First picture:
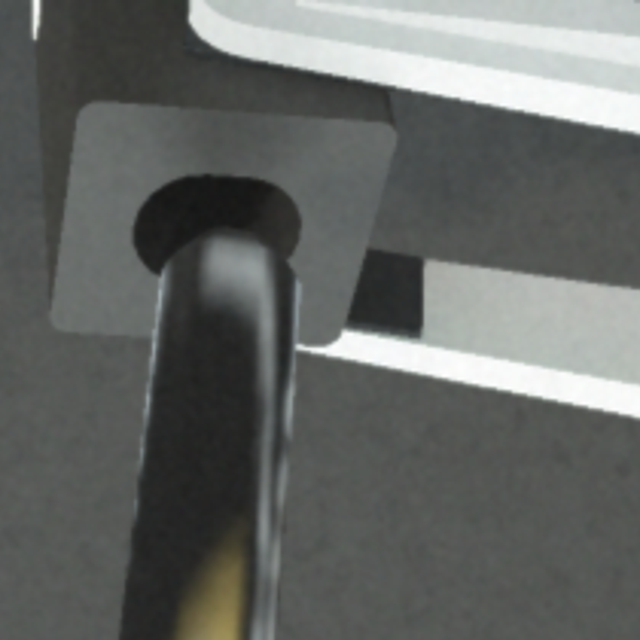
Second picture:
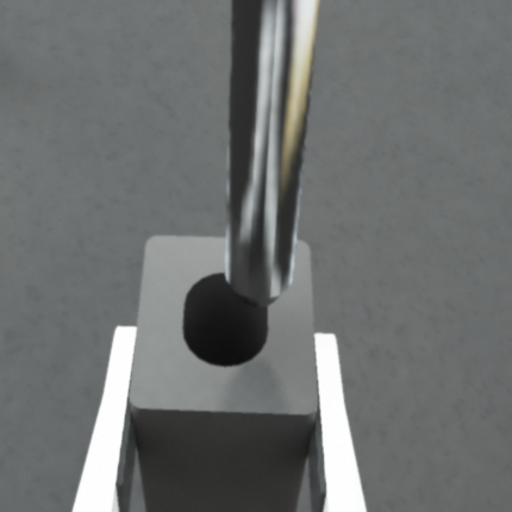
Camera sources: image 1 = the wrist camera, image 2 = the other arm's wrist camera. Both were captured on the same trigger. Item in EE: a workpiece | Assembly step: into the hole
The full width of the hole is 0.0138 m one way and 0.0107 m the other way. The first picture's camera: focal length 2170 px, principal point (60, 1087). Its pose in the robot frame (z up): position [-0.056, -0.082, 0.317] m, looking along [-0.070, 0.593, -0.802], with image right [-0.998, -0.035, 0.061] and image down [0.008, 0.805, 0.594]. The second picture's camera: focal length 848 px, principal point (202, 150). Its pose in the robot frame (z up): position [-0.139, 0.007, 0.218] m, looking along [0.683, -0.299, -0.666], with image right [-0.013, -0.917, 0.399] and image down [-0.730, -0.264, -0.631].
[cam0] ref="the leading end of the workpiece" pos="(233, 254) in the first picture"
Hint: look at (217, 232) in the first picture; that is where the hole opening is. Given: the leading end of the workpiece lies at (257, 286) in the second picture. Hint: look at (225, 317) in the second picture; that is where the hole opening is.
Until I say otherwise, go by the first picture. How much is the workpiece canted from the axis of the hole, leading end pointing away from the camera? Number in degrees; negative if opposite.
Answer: 2
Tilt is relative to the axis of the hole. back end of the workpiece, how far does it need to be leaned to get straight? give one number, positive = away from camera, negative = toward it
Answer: +2°
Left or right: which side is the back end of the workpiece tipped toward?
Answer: Left
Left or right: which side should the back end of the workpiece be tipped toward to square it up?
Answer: Right
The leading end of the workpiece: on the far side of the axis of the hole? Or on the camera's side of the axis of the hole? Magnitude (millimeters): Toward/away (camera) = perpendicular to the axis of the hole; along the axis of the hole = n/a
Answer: camera's side, 4 mm
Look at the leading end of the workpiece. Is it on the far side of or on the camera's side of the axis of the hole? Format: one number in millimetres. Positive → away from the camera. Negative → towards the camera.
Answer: -4
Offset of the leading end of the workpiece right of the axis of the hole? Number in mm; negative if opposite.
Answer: 1
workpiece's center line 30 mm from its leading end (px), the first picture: (207, 533)
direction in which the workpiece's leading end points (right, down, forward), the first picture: [0.10, -0.86, 0.51]
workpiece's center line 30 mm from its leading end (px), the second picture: (270, 76)
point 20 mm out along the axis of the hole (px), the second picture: (228, 218)
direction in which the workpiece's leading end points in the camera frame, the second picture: [0.00, 0.78, 0.63]
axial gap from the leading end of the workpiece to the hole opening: 7 mm
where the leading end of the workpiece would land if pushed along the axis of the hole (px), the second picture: (255, 319)
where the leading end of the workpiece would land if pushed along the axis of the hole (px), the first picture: (225, 192)
